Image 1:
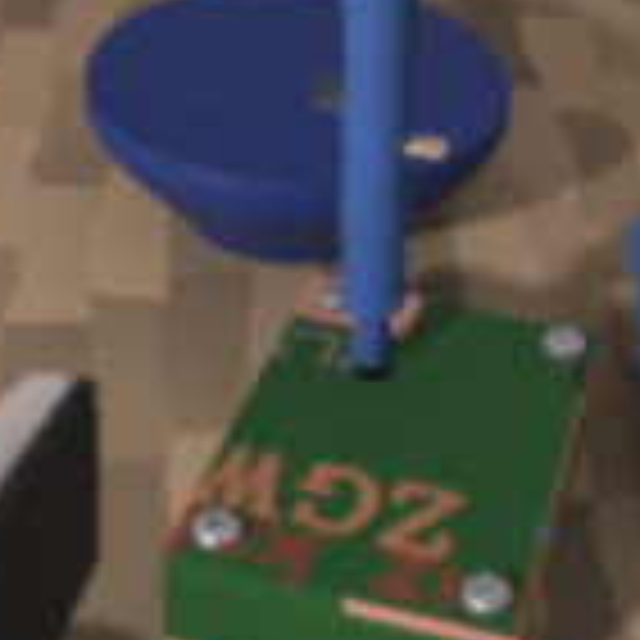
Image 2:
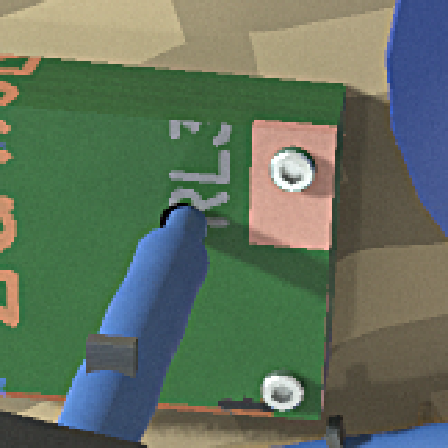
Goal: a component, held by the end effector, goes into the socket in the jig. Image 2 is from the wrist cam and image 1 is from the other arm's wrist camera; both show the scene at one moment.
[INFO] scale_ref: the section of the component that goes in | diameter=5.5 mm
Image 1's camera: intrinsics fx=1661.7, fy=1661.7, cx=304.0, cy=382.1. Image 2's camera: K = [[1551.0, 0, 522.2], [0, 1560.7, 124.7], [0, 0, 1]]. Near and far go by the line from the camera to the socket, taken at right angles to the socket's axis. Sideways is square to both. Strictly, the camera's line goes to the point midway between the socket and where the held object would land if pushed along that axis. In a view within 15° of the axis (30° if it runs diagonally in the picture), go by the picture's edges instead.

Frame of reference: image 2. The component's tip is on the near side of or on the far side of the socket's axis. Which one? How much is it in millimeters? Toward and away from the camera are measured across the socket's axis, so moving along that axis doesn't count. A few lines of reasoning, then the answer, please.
Image 2: tip at [188, 223], socket at [183, 223]
Image 1: tip at [371, 357], socket at [374, 368]
Let g be the gap along the axis, d the offset away from image 2's camera, and s the offset to the right in image 2
s ≈ 0.6 mm
In image 2 it looks -0.2 mm out along the axis: 0.52 g + 0.85 d = -0.2
In image 1 it looks 1.7 mm out along the axis: 0.79 g - 0.29 d + 0.53 s = 1.7
Solving: g = 1.4 mm, d = -1.1 mm
Final answer: Near side, 1.1 mm

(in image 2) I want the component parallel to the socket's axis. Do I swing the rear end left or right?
Right

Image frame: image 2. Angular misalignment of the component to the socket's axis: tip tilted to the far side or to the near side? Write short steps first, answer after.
If it were straight, the component would be seen about 31° from end-on
It's seen about 30° from end-on
Its rear end leans 31 - 30 = 1° to the near side, so its tip points to the far side
Final answer: Far side
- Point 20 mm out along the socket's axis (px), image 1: [383, 256]
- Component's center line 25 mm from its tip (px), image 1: [375, 215]
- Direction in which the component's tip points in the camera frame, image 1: [0.00, 0.78, 0.62]
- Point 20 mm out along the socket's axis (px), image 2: [154, 302]
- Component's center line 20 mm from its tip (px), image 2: [156, 297]
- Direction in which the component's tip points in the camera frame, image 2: [0.00, -0.40, 0.92]
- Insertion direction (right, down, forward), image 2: [-0.02, -0.44, 0.90]
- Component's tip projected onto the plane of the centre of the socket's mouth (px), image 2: [190, 218]
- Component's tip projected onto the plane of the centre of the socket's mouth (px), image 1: [370, 364]

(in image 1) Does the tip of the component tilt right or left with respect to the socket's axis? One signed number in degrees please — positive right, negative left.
2

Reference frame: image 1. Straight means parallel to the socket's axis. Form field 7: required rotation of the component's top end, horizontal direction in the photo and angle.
Right, 2°

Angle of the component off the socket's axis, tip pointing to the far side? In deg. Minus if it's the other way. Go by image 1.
1

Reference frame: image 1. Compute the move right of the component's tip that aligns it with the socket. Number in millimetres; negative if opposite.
0.6

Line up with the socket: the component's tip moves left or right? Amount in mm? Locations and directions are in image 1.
Right, 0.6 mm
